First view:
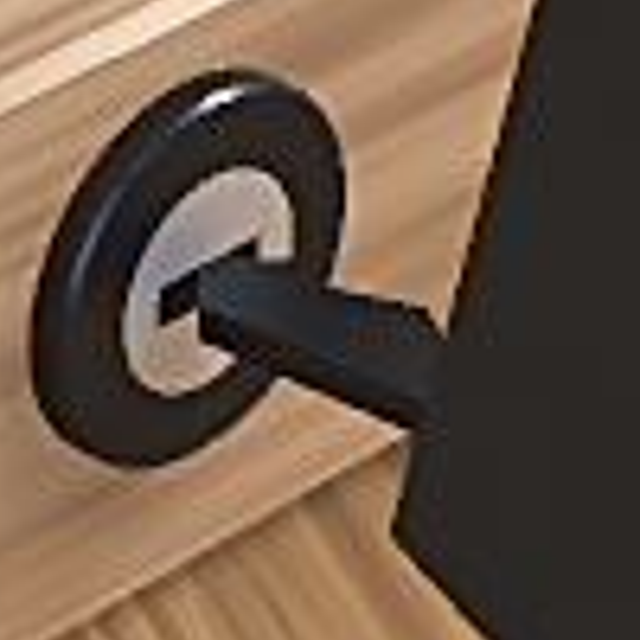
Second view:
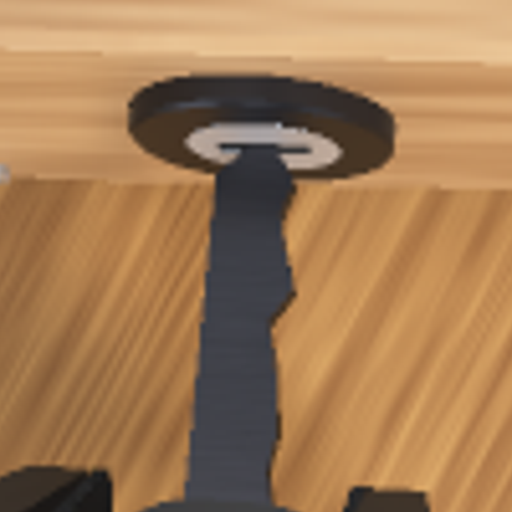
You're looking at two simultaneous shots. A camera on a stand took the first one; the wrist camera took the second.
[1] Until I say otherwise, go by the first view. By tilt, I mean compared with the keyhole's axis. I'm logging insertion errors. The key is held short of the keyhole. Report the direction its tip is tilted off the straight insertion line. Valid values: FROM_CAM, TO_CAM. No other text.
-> FROM_CAM
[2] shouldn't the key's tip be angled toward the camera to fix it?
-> yes
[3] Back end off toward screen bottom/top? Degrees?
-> Toward screen top, 4°
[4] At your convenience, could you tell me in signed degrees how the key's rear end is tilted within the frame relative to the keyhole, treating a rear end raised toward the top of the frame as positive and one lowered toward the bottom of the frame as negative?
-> +4°
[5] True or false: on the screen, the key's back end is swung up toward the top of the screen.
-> True
